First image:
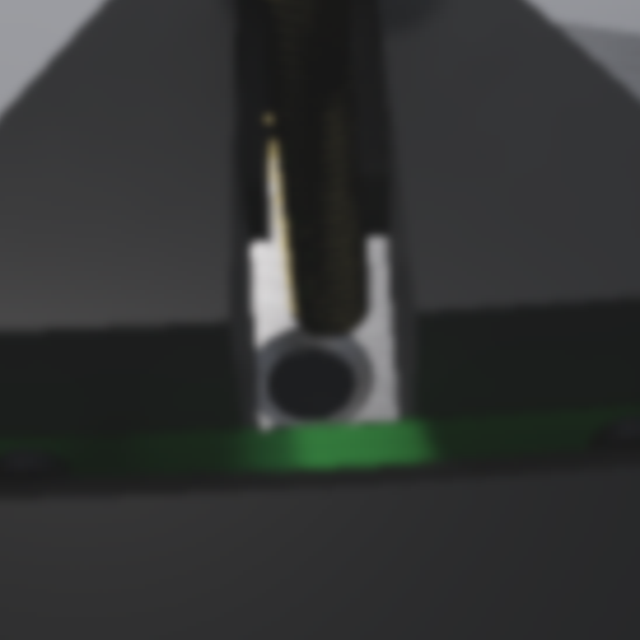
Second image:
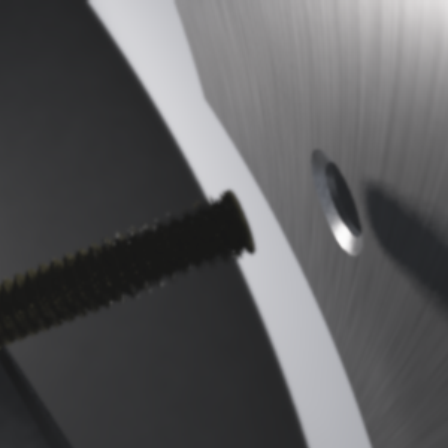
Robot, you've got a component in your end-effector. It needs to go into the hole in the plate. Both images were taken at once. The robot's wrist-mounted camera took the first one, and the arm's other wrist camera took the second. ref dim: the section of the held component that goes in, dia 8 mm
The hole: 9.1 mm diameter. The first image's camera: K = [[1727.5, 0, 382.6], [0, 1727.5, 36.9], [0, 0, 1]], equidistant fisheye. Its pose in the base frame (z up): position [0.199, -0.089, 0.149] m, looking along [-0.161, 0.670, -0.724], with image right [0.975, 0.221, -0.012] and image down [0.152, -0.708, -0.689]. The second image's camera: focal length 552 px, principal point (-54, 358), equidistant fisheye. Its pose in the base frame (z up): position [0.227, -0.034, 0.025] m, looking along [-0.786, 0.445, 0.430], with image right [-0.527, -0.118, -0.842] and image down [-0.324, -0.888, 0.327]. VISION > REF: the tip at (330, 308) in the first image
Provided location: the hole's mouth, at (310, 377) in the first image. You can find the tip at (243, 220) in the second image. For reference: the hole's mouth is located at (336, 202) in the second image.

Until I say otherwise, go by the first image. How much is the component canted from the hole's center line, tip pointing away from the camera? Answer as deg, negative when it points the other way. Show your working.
Tip at (330, 308)
30 mm back along its center line: (313, 89)
If it were straight, that would be at (317, 96)
The difference has a component of 6.9 px farther from the camera
At about 9.24 px/mm, that's 6.9 / 9.24 = 0.7 mm
Its tail end leans asin(0.7 / 30) = 1° that way, so its tip points closer to the camera
So: -1
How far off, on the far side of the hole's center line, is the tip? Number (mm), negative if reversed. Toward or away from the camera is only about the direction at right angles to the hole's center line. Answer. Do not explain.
0.1
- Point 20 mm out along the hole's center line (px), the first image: (300, 258)
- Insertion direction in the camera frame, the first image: [0.01, 0.69, 0.72]
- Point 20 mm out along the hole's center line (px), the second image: (183, 261)
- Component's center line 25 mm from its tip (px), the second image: (44, 297)
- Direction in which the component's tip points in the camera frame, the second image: [0.84, -0.31, -0.45]
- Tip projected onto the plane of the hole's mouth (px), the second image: (333, 185)
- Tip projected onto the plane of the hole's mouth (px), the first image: (334, 375)
